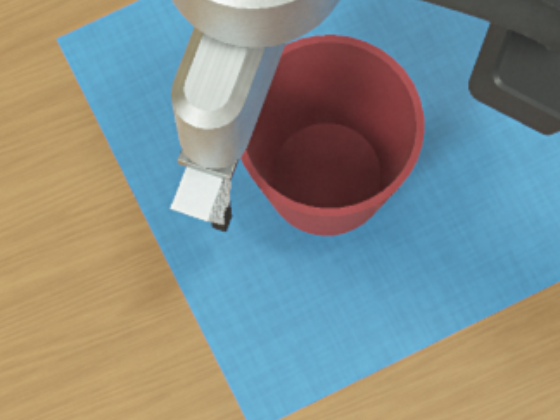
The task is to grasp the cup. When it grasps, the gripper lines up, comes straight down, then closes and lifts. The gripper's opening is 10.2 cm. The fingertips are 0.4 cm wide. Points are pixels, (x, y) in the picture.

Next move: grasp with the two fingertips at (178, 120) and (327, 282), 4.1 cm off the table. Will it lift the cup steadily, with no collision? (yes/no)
no
